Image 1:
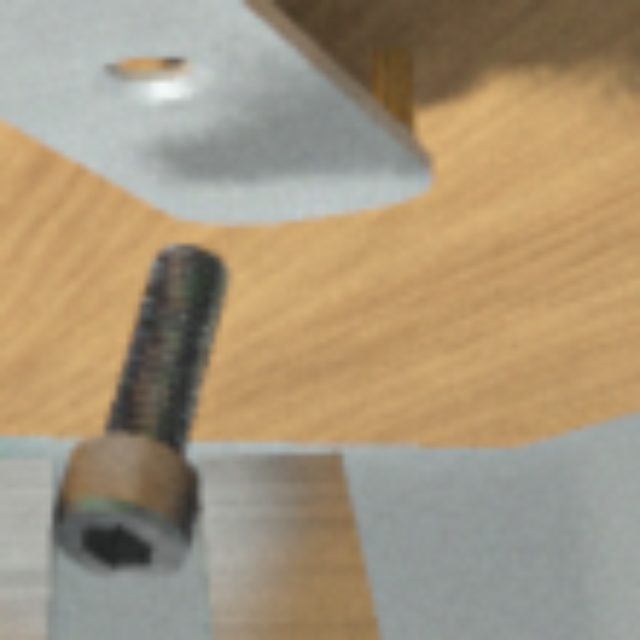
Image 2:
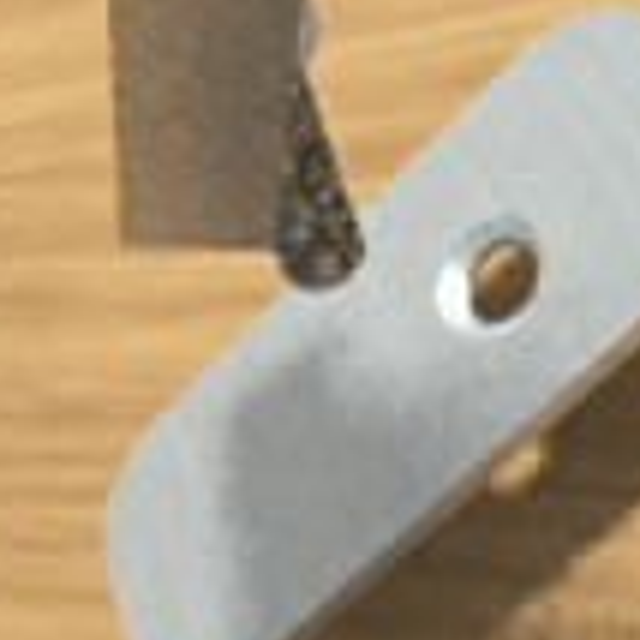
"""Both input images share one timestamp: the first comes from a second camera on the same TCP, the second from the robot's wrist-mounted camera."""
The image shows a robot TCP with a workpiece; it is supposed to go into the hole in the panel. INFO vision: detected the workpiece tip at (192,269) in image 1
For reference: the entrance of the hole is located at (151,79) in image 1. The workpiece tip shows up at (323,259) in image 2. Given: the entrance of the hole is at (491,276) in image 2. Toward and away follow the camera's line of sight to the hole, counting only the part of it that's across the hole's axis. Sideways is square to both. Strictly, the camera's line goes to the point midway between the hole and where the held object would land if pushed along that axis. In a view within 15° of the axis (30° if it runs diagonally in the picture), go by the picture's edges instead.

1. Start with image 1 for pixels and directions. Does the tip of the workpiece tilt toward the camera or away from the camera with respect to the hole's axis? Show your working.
If it were straight, the workpiece would be seen about 76° from end-on
It's seen about 49° from end-on
Its tail end leans 76 - 49 = 27° toward the camera, so its tip points away from the camera
So: away
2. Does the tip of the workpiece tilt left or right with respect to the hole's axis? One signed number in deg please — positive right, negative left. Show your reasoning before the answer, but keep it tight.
Tip at (192,269)
30 mm back along its center line: (123,520)
If it were straight, that would be at (203,579)
The difference has a component of 75.6 px left
At about 11.08 px/mm, that's 75.6 / 11.08 = 6.8 mm
Its tail end leans asin(6.8 / 30) = 13° that way, so its tip points right
So: 13
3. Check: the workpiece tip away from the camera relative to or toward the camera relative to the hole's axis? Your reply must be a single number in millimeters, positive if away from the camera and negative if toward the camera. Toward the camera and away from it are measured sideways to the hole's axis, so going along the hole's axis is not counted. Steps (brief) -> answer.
Image 1: tip at (192,269), hole at (151,79)
Image 2: tip at (323,259), hole at (491,276)
Let g be the gap along the axis, d the offset away from image 1's camera, and s the offset to the right in image 1
s ≈ 3.4 mm
In image 1 it looks 18.7 mm out along the axis: 0.94 g + 0.35 d = 18.7
In image 2 it looks 5.7 mm across the axis (down is positive): 0.68 d + 0.74 s = 5.7
Solving: g = 18.2 mm, d = 4.7 mm
So: 4.7
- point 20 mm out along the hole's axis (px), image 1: (157,276)
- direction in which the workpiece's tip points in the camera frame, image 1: [0.23, -0.71, 0.67]
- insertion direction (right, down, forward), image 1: [-0.02, -0.96, 0.27]
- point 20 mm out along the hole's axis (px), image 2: (349,199)
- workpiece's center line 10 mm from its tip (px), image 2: (294,182)
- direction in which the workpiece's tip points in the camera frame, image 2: [0.29, 0.63, 0.72]
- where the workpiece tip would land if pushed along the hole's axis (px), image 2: (453,325)
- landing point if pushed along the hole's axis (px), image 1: (185,95)
